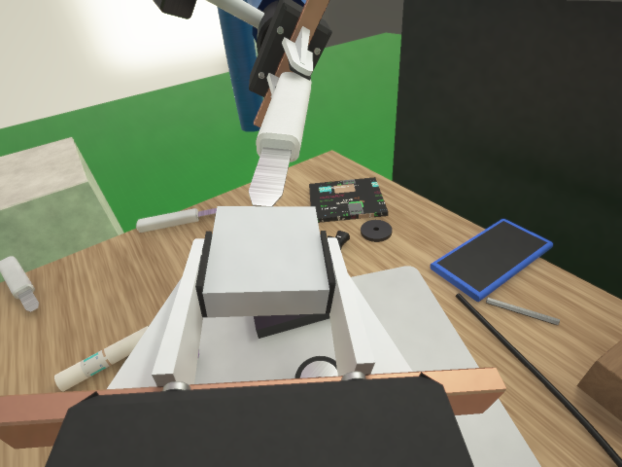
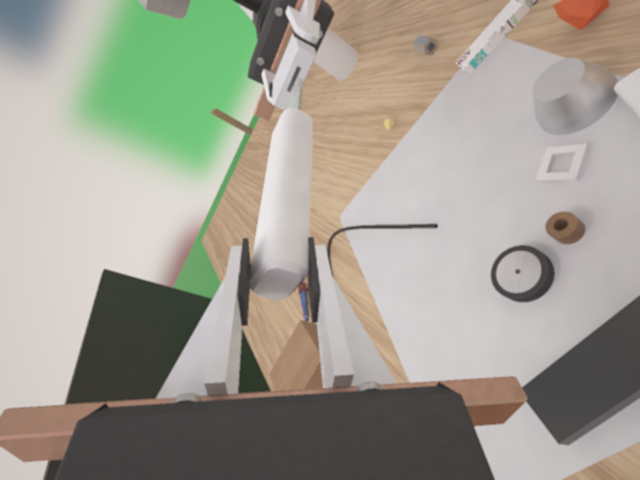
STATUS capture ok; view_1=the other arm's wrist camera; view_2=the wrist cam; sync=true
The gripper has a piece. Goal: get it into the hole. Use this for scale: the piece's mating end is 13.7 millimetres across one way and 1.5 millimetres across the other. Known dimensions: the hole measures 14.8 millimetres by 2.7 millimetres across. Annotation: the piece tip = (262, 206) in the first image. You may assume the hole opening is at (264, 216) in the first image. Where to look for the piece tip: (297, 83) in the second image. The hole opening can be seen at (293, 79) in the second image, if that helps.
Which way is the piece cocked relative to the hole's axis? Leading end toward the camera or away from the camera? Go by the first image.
Away

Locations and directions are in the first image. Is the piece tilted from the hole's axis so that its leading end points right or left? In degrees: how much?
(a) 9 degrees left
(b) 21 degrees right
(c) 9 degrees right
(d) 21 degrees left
a

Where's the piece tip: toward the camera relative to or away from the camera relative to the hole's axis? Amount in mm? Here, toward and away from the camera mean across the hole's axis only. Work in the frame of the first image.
Away, 1.1 mm

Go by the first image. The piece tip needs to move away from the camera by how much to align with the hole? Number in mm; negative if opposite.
-1.1

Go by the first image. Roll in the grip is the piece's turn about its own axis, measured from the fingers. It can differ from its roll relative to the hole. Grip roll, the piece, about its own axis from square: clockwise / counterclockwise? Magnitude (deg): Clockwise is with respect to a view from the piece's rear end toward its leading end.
Clockwise, 24 degrees
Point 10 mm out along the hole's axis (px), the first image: (264, 200)
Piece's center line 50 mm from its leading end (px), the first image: (279, 143)
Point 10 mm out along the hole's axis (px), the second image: (294, 85)
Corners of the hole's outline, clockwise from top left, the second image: (297, 65), (301, 67), (290, 92), (286, 90)
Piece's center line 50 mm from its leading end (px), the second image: (291, 135)
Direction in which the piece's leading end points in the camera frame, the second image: [0.01, -0.76, 0.65]
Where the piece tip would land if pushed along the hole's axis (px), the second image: (296, 78)
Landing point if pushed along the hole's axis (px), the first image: (261, 218)
